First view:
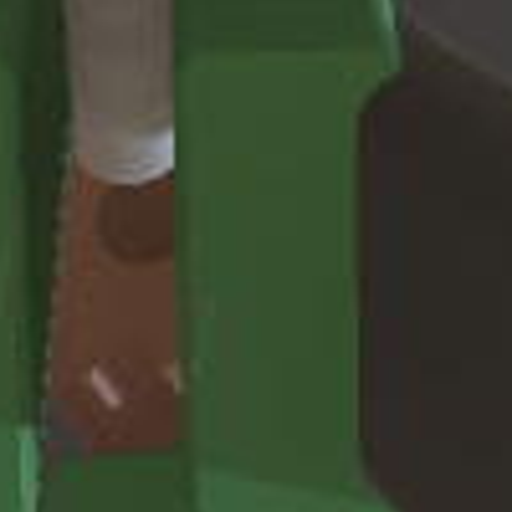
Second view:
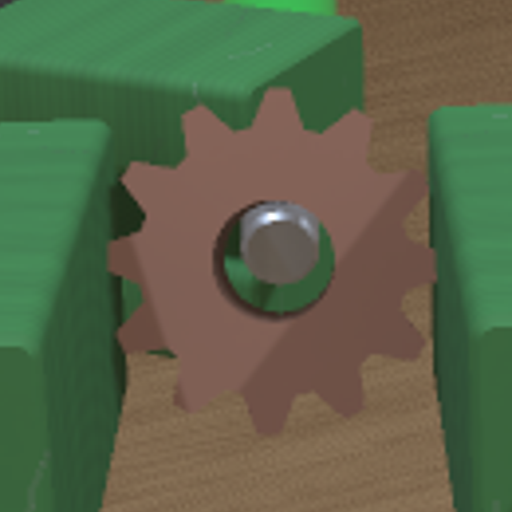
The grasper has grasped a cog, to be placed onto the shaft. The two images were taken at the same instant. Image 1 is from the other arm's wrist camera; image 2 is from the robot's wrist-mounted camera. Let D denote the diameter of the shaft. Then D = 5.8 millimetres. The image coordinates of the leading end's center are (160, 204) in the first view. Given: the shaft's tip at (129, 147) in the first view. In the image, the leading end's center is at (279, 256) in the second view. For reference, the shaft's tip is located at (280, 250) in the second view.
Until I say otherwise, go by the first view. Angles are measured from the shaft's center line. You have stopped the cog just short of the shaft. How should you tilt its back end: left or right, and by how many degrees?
Left, 22°
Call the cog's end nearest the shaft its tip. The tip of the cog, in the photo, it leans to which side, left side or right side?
left
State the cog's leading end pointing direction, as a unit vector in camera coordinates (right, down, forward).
[-0.37, -0.69, -0.62]
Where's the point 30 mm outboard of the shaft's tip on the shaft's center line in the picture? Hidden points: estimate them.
(146, 470)
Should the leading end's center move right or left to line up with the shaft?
left
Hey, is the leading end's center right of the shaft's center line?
yes
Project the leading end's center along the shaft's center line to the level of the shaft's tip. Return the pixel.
(157, 147)
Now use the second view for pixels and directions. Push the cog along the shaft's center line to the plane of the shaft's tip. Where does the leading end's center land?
(279, 231)
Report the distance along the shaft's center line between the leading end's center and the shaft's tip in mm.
4.9 mm
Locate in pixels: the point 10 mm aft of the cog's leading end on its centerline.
(276, 259)
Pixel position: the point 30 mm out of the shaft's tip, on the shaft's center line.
(281, 440)
